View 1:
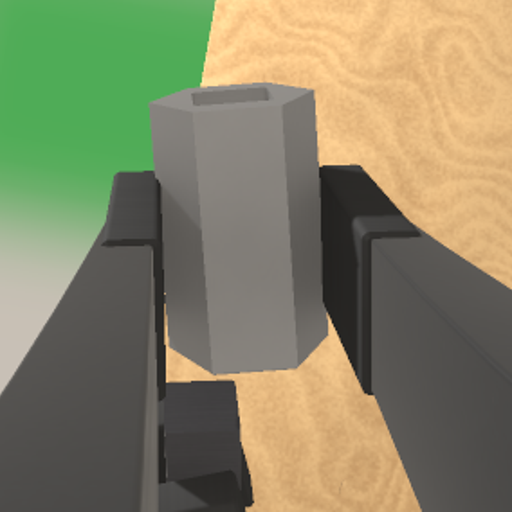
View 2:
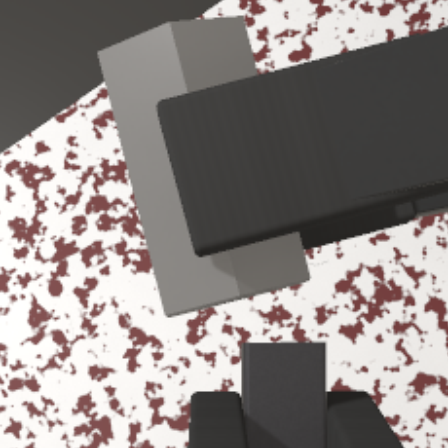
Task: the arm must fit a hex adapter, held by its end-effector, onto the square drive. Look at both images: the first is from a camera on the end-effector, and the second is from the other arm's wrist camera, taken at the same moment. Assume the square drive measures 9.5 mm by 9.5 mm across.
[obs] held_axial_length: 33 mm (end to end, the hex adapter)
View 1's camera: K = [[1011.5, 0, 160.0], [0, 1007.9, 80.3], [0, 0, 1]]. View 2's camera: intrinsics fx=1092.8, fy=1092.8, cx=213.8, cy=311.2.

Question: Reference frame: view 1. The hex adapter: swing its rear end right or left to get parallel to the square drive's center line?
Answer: Right
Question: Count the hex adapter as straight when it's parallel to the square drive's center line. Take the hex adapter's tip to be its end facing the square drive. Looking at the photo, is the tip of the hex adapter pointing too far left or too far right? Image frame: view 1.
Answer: It's pointing too far right.
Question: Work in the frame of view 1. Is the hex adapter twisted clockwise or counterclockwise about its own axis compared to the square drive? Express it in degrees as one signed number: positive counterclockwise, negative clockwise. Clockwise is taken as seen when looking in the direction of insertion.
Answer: 0.4
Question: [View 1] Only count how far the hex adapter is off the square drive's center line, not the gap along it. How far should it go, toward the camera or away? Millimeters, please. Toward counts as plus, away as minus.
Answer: +6 mm
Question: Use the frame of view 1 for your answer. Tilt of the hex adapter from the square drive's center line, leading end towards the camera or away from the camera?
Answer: Towards
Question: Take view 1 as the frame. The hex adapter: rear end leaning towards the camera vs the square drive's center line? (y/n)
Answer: No
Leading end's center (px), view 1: x=248, y=343
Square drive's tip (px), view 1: x=200, y=405
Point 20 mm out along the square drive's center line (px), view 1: x=197, y=273
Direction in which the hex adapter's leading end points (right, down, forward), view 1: [0.08, 0.99, 0.15]
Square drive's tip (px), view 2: x=282, y=343
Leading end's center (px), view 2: x=236, y=299
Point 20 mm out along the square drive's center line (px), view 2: x=281, y=175
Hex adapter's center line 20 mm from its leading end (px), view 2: x=196, y=144
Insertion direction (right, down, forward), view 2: [0.00, 1.00, -0.05]
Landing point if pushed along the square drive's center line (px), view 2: x=236, y=344
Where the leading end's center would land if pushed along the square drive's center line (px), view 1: x=248, y=377
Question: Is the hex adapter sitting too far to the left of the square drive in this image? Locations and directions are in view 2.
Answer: Yes
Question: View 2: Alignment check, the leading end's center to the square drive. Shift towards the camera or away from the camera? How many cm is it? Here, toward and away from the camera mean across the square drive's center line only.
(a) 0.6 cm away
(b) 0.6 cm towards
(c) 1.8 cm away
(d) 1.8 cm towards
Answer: b
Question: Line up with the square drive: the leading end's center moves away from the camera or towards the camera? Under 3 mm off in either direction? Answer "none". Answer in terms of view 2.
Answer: Towards
